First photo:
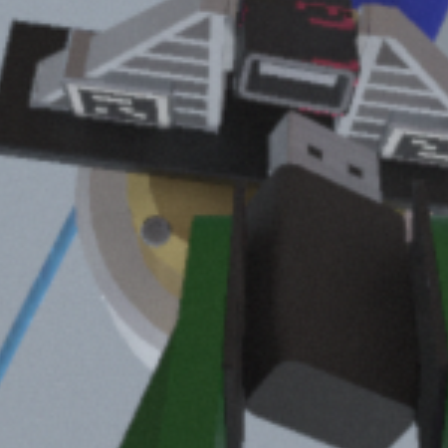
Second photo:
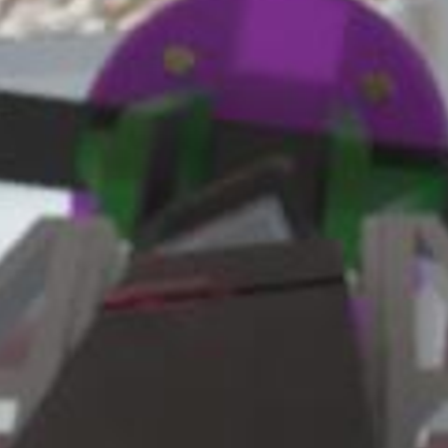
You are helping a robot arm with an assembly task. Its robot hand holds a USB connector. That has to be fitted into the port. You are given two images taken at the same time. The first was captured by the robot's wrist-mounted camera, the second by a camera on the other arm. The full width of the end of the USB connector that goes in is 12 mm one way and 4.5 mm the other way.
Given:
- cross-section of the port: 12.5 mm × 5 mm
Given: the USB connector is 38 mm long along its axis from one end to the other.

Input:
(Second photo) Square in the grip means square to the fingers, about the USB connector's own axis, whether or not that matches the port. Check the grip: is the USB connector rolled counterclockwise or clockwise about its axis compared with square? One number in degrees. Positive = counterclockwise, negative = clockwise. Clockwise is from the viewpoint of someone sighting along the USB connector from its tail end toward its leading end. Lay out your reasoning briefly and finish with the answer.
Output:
Across its leading end, its midline runs from (201, 237) to (222, 290)
Square in the fingers, that would run from (216, 235) to (207, 292)
So it's rolled about 31° clockwise
Final answer: -31
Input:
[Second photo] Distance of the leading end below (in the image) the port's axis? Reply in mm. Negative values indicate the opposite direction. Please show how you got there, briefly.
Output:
Leading end at (212, 264), port at (240, 299)
Gap along the axis ≈ 12.2 mm
Pushed straight in, it lands at (199, 302)
Its miss has a component of 2.8 px down in the image
Scale that way ≈ 14.73 px/mm
Offset = 2.8 / 14.73 = 0.2 mm
Final answer: +0.2
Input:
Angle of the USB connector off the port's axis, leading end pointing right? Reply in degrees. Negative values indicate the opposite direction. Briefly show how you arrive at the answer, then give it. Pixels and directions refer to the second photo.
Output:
Leading end at (212, 264)
30 mm back along its center line: (236, 221)
If it were straight, that would be at (232, 202)
The difference has a component of 4.8 px right
At about 9.22 px/mm, that's 4.8 / 9.22 = 0.5 mm
Its tail end leans asin(0.5 / 30) = 1° that way, so its leading end points left
Final answer: -1
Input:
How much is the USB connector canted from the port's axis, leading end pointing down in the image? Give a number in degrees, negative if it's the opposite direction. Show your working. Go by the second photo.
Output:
Leading end at (212, 264)
30 mm back along its center line: (236, 221)
If it were straight, that would be at (232, 202)
The difference has a component of 19.1 px down in the image
At about 9.51 px/mm, that's 19.1 / 9.51 = 2.0 mm
Its tail end leans asin(2.0 / 30) = 4° that way, so its leading end points up in the image
Final answer: -4
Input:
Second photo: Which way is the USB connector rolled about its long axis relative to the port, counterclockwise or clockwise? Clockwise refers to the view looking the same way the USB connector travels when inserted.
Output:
Clockwise
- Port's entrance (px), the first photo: (297, 83)
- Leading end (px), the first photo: (323, 143)
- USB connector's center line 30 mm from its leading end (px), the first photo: (329, 341)
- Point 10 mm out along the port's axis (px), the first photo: (299, 129)
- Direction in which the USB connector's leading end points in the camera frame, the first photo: [0.00, -0.55, 0.84]
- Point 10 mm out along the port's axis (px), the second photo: (246, 267)
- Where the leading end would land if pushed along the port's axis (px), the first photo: (319, 87)
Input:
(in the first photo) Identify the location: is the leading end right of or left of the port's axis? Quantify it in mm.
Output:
Right, 2.8 mm
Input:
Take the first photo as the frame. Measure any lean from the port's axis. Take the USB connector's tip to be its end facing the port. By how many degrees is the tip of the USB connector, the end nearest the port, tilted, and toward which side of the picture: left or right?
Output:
2° to the right
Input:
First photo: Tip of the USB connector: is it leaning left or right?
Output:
Right.
